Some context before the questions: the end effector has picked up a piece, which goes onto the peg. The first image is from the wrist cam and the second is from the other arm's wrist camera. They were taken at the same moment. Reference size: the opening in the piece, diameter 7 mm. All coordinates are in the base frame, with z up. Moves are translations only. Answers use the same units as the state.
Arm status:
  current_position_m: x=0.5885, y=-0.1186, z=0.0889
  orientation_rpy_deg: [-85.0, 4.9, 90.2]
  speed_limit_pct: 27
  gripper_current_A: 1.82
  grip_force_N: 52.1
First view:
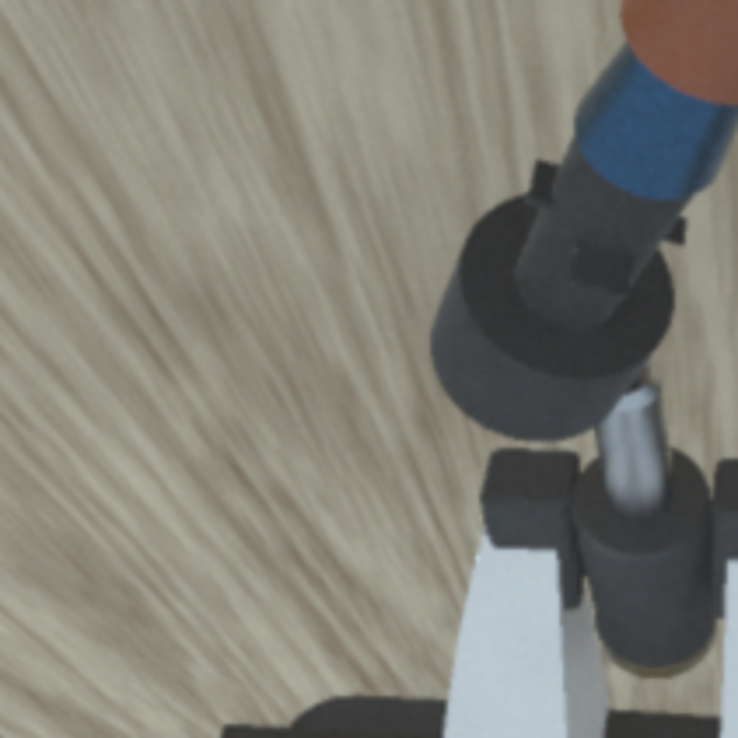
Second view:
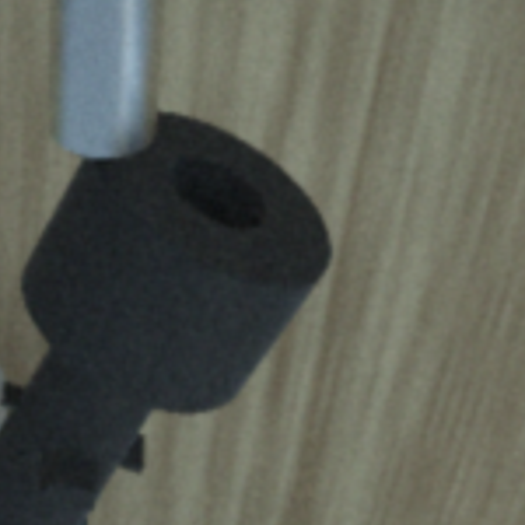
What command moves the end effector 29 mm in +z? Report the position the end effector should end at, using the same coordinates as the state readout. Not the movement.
x=0.5885, y=-0.1186, z=0.1179
